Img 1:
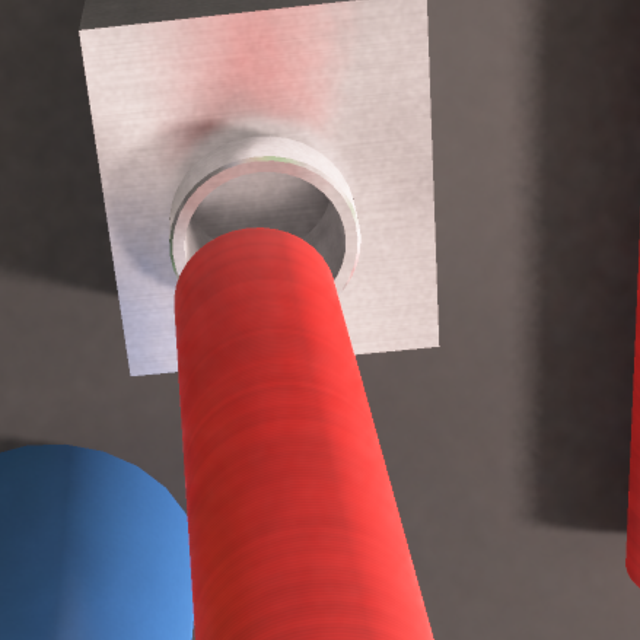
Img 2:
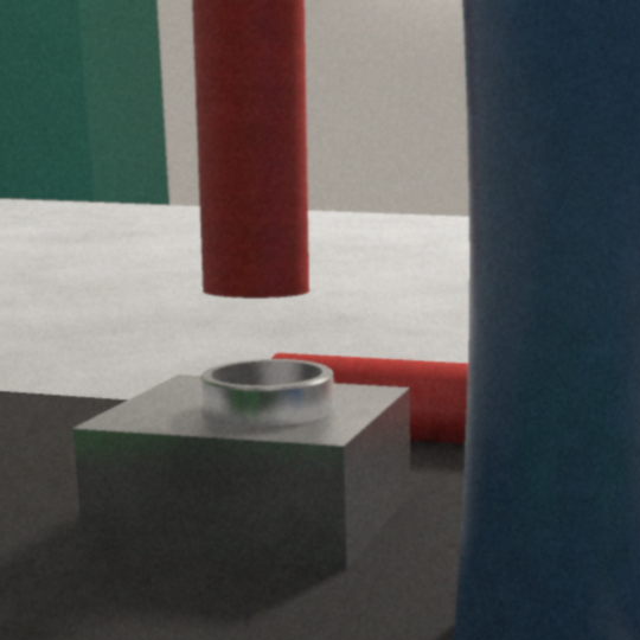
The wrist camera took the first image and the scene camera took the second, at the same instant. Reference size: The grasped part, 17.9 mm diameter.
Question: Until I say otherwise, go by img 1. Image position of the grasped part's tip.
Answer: (254, 301)
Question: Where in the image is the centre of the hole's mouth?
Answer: (265, 246)
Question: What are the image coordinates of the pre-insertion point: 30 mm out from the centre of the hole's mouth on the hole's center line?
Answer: (279, 374)
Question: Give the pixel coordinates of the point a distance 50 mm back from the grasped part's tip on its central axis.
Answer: (303, 589)
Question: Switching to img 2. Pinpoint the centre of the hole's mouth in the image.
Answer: (267, 372)
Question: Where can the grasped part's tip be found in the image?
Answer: (256, 291)
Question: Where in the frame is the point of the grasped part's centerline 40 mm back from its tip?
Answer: (250, 49)
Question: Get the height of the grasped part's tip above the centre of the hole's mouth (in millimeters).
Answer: 14.8 mm
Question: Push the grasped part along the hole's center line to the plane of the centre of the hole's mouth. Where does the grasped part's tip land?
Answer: (260, 374)
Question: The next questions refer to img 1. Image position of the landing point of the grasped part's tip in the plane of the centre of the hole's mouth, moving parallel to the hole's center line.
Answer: (249, 243)
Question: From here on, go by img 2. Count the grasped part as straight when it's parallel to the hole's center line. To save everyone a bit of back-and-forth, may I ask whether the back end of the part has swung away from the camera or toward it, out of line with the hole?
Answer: Away
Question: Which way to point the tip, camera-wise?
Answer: Away from the camera.
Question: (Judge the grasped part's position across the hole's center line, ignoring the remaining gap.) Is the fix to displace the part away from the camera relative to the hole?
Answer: Yes
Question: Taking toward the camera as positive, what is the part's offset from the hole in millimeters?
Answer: 1.5 mm
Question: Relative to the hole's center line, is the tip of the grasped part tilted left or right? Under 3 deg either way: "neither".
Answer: neither
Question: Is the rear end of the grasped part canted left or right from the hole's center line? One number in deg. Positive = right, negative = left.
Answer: +1
